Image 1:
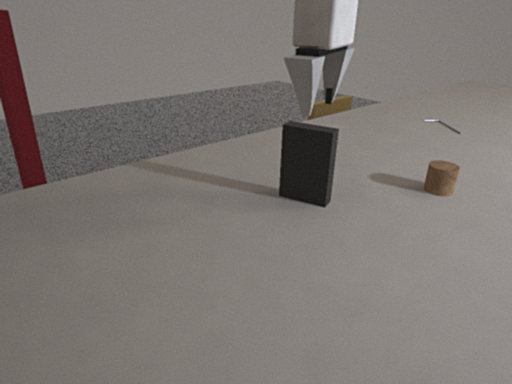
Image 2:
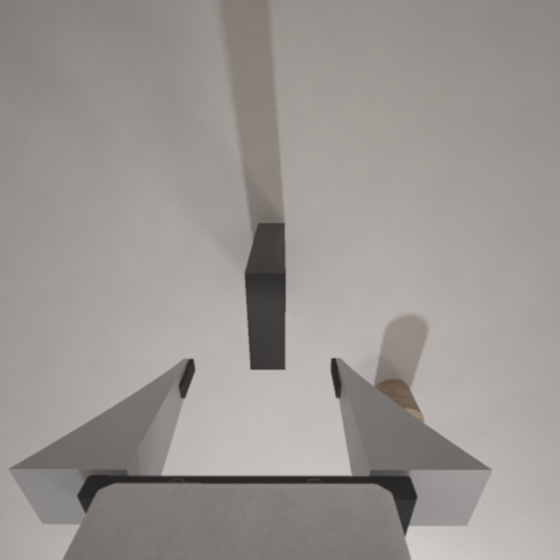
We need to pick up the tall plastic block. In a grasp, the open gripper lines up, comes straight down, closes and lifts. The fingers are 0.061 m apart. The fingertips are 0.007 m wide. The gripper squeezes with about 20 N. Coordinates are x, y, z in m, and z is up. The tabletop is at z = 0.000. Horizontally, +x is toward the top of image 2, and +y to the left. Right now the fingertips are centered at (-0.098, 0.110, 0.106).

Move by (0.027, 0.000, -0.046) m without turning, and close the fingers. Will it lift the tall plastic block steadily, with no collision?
Yes

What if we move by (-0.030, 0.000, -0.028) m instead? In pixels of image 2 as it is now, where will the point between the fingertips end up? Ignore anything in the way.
(266, 371)

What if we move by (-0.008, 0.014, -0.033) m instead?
(241, 334)

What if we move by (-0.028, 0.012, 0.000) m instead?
(238, 407)

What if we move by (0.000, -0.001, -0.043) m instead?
(268, 312)

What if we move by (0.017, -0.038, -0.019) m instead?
(342, 310)

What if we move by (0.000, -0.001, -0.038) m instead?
(268, 317)

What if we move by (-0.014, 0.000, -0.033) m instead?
(266, 344)
